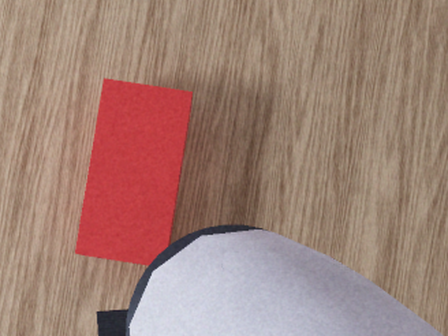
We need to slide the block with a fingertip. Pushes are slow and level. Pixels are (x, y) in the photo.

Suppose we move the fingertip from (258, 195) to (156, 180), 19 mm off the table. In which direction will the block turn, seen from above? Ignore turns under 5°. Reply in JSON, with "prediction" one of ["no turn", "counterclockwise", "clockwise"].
{"prediction": "no turn"}

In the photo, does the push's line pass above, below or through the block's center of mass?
Through it

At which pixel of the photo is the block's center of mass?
(135, 176)

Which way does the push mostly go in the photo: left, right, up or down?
left
